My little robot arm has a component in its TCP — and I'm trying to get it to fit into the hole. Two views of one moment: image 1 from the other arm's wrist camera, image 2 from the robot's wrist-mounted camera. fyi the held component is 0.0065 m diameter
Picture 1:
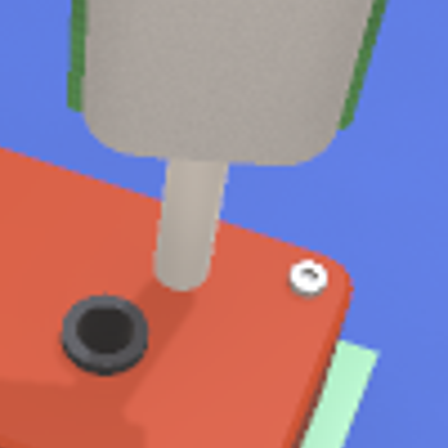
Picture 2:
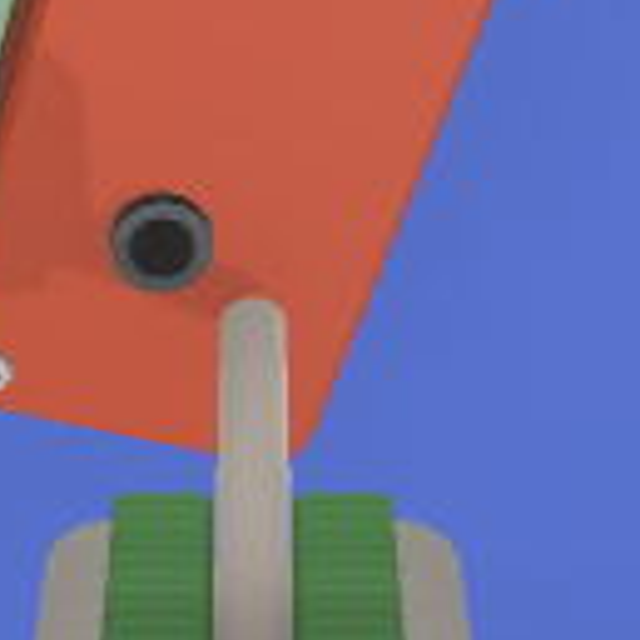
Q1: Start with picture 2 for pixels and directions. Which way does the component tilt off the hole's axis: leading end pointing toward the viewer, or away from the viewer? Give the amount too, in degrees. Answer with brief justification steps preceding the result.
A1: Leading end at (253, 324)
30 mm back along its center line: (253, 516)
If it were straight, that would be at (283, 515)
The difference has a component of 2.8 px toward the viewer
At about 8.98 px/mm, that's 2.8 / 8.98 = 0.3 mm
Its back end leans asin(0.3 / 30) = 1° that way, so its leading end points away from the viewer
So: 1 degree away

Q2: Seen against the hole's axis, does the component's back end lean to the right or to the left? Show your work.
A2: Leading end at (253, 324)
30 mm back along its center line: (253, 516)
If it were straight, that would be at (283, 515)
The difference has a component of 30.7 px to the left
At about 11.48 px/mm, that's 30.7 / 11.48 = 2.7 mm
Its back end leans asin(2.7 / 30) = 5° that way, so its leading end points to the right
So: Left

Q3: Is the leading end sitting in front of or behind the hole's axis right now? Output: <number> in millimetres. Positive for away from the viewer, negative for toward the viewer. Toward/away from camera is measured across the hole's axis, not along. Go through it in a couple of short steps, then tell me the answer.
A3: Picture 2: leading end at (253, 324), hole at (162, 248)
Picture 1: leading end at (181, 267), hole at (105, 329)
Let g be the gap along the axis, d the offset away from picture 2's camera, and s the offset to the right in picture 2
s ≈ 8.0 mm
In picture 2 it looks 8.4 mm out along the axis: 0.52 g + 0.85 d - 0.03 s = 8.4
In picture 1 it looks 8.3 mm across the axis (right is positive): 0.99 d - 0.11 s = 8.3
Solving: g = 1.5 mm, d = 9.3 mm
So: +9.3

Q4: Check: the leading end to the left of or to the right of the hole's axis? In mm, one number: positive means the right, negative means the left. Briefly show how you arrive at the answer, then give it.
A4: Leading end at (253, 324), hole at (162, 248)
Gap along the axis ≈ 1.6 mm
Pushed straight in, it lands at (251, 316)
Its miss has a component of 80.1 px to the right
Scale that way ≈ 10.06 px/mm
Offset = 80.1 / 10.06 = 8.0 mm
So: +8.0
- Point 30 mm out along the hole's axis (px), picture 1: (120, 166)
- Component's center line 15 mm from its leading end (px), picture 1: (192, 197)
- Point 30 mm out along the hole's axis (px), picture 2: (179, 432)
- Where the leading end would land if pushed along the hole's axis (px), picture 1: (180, 274)

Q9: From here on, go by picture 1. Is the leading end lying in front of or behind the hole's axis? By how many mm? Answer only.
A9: 9.2 mm behind

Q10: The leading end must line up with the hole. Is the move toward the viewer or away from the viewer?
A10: Toward
